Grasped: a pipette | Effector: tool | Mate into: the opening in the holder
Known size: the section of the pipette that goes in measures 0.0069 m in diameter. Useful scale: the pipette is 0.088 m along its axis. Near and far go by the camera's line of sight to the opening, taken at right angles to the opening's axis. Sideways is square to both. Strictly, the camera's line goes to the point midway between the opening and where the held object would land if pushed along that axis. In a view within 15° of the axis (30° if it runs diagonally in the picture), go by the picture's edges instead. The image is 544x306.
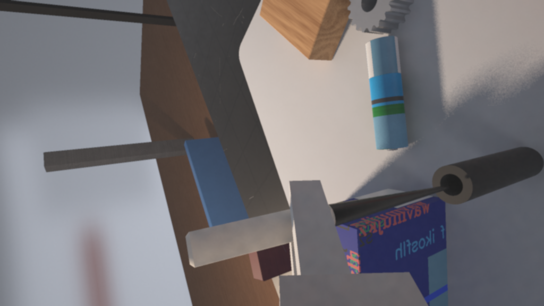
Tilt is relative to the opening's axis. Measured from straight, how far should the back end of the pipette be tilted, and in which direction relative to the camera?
12°, toward the camera
